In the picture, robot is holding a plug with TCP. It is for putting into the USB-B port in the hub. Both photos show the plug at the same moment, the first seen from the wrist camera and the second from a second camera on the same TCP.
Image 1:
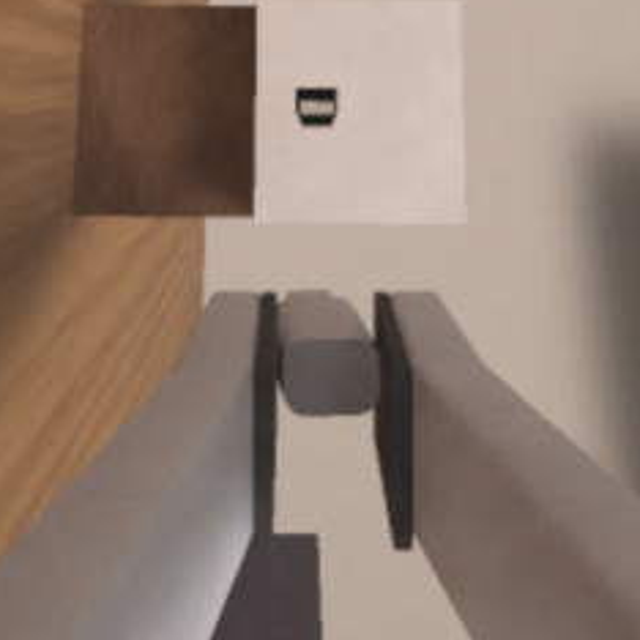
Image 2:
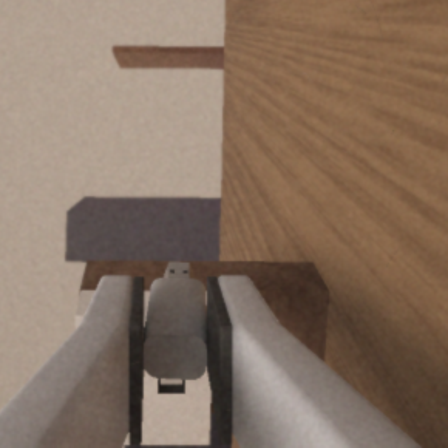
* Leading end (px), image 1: (308, 310)
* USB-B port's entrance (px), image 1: (316, 107)
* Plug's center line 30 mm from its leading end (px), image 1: (326, 362)
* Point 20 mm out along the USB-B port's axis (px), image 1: (320, 104)
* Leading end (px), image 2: (179, 274)
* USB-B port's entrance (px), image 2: (171, 382)
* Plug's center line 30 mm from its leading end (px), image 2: (175, 338)
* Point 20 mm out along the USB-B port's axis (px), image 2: (173, 438)
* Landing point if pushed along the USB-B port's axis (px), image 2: (178, 268)
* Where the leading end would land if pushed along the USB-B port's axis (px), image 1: (307, 307)
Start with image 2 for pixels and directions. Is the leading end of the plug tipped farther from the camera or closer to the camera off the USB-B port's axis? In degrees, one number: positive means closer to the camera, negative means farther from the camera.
-3
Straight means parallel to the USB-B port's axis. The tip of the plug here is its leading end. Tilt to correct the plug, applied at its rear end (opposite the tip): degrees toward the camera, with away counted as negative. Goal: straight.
-3°
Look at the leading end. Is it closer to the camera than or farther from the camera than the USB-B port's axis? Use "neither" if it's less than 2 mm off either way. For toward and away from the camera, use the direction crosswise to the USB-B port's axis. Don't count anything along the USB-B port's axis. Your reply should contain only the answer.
Closer
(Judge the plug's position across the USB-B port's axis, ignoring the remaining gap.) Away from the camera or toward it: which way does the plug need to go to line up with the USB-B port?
away
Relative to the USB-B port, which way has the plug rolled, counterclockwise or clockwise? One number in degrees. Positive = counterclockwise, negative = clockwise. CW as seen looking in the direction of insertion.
0
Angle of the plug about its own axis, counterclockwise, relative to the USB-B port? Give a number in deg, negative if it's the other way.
0
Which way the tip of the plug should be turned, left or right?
It should be turned to the left.
